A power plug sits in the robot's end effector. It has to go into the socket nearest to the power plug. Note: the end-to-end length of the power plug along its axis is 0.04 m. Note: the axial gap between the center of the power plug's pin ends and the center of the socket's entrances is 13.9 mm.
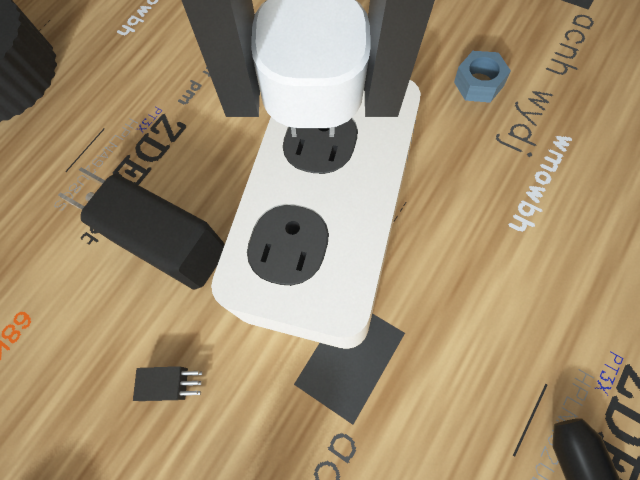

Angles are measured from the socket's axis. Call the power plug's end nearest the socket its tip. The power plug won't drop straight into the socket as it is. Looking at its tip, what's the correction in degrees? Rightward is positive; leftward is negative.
+4°
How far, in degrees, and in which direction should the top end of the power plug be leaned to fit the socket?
4° to the left
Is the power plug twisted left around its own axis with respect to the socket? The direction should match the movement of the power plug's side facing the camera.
No
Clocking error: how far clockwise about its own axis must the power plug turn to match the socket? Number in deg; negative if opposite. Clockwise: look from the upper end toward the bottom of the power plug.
15
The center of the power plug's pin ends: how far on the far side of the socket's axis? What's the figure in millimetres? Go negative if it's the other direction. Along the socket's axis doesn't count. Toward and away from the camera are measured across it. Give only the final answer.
0
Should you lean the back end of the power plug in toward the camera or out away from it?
away
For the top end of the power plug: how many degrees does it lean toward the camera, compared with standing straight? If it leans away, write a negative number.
+5°
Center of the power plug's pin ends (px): [313, 115]
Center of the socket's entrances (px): [320, 138]
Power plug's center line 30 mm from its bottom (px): [311, 57]
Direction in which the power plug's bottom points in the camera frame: [0.00, 0.27, 0.96]
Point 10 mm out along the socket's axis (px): [317, 122]
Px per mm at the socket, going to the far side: 2.3
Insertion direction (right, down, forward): [0.09, 0.35, 0.93]
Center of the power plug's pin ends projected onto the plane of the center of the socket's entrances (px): [316, 138]
